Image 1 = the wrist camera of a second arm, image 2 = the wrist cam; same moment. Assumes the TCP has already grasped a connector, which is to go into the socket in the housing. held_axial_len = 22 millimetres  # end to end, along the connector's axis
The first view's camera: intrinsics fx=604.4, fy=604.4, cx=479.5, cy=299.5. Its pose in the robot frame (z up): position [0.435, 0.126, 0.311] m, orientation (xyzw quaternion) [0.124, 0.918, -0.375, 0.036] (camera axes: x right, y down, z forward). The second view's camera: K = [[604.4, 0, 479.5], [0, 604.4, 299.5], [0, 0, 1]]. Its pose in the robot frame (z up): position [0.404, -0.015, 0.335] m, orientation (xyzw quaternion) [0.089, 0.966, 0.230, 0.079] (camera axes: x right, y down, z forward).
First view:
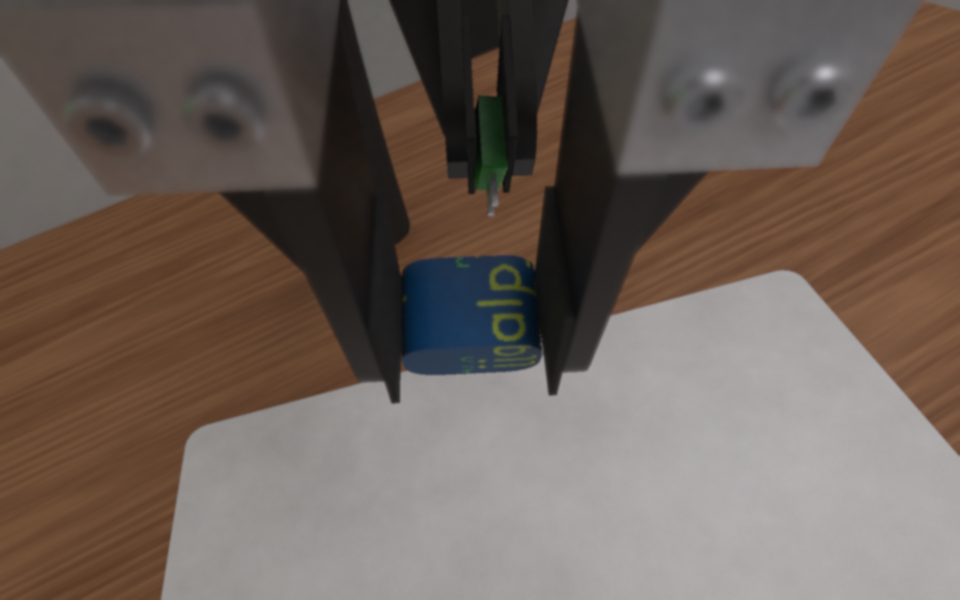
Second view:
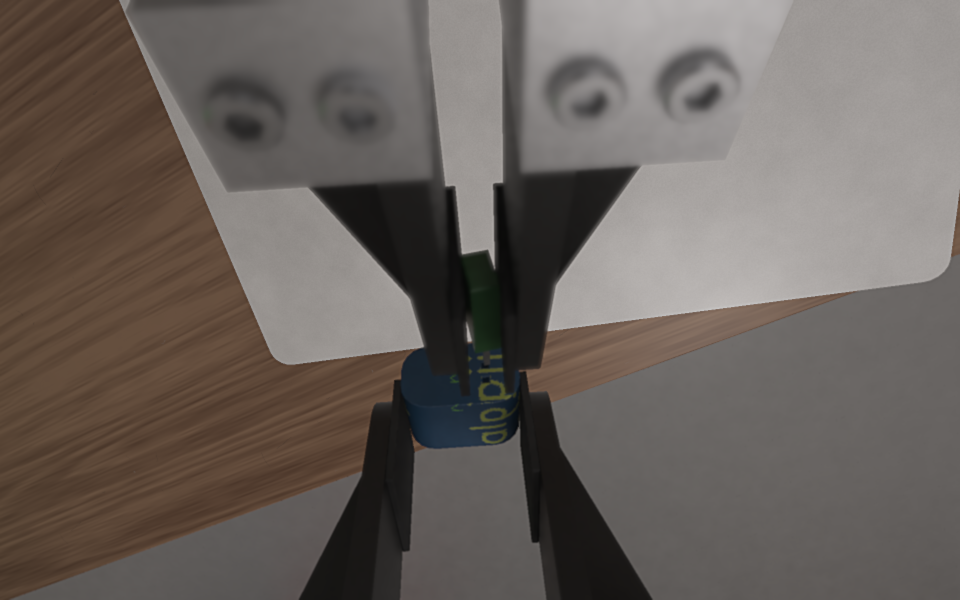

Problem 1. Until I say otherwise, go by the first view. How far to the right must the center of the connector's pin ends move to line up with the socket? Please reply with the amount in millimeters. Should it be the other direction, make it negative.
0
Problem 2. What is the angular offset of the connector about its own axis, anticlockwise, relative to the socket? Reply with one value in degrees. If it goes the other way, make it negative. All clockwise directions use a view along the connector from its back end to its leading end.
10
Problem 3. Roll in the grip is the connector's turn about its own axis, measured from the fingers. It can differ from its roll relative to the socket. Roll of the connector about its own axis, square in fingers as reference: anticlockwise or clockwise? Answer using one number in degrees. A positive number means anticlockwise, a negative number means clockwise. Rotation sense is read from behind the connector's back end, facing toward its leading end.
10
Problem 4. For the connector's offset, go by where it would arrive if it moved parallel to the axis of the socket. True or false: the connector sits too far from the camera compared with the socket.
False
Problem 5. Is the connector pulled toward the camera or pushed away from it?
pulled
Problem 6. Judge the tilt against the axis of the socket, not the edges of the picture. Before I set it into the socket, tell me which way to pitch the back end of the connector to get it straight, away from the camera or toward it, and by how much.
Away from the camera by 2°
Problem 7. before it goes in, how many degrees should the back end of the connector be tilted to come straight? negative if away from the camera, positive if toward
-2°
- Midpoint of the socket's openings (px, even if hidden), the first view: [496, 273]
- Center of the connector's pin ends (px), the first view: [492, 209]
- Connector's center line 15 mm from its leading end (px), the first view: [488, 139]
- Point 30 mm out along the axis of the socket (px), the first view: [486, 136]
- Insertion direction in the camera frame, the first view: [0.05, 0.92, -0.40]
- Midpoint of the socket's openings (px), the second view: [485, 372]
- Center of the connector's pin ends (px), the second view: [484, 354]
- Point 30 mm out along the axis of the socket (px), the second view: [478, 261]
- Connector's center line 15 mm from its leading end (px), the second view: [481, 300]
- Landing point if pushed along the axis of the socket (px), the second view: [486, 388]
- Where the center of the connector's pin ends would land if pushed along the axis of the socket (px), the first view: [496, 263]
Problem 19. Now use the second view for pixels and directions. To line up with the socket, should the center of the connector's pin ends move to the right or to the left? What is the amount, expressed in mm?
0 mm
